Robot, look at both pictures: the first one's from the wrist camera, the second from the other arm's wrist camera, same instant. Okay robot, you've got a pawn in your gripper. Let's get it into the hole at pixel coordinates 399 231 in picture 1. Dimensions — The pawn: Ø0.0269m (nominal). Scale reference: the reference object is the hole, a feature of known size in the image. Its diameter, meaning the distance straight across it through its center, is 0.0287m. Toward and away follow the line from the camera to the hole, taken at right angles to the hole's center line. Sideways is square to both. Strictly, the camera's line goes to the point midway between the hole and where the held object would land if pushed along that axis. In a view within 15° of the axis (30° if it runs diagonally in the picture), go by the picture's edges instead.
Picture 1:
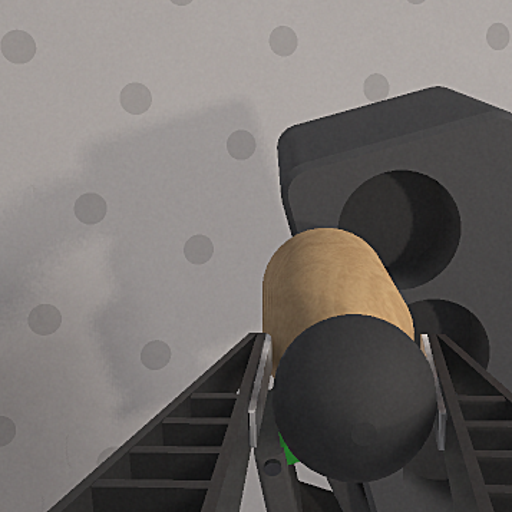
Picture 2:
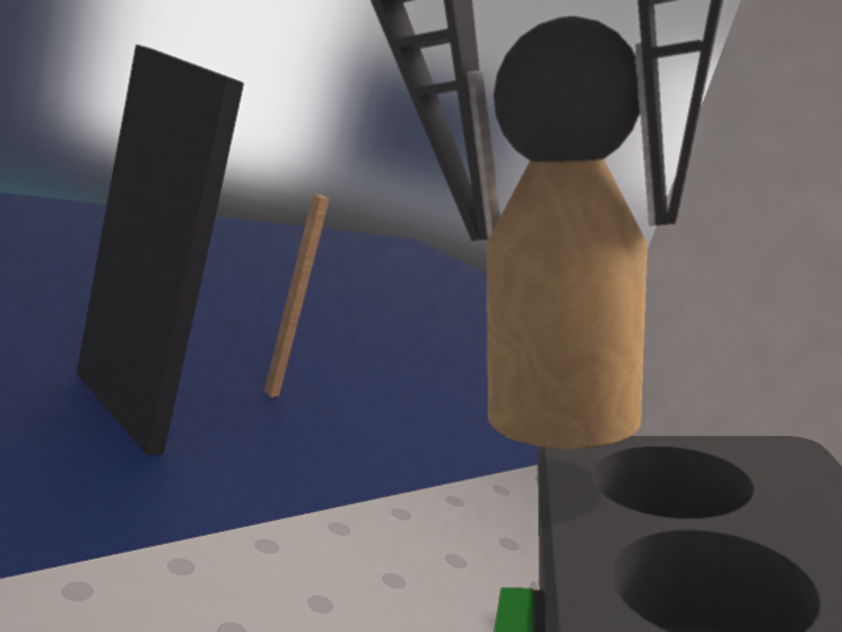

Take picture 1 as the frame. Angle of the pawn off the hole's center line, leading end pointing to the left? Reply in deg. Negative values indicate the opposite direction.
+1.3
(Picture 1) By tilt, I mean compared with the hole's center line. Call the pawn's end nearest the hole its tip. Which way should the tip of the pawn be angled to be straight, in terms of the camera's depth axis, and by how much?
Toward the camera, 2.3°
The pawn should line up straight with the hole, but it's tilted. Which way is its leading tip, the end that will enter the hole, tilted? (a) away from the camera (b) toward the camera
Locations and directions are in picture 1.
a
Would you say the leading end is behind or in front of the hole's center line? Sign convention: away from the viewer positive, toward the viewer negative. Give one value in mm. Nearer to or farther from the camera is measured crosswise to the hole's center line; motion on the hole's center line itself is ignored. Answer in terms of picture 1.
+1.5
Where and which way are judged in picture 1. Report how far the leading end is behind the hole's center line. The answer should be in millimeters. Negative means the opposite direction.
+1.5
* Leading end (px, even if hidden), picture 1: [324, 288]
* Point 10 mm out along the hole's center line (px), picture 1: [406, 243]
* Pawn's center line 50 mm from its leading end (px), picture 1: [349, 379]
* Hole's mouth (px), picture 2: [670, 479]
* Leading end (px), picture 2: [563, 420]
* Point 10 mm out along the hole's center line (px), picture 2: [672, 429]
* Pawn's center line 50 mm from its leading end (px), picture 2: [566, 135]
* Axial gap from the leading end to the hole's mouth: 13.5 mm
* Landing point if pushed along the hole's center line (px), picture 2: [563, 488]
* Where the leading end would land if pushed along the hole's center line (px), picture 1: [320, 269]
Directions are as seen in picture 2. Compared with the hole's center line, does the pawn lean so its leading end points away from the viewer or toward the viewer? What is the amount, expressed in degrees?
Toward, 2.5°
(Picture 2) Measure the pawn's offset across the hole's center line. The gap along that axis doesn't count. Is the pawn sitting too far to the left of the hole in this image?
Yes
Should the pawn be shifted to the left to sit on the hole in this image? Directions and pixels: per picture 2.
No
